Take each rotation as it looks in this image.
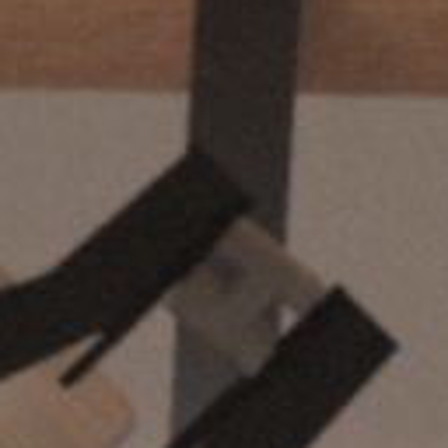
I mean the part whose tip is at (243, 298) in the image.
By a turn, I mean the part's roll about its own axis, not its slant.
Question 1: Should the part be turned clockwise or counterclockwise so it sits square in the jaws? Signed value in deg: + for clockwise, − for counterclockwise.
5
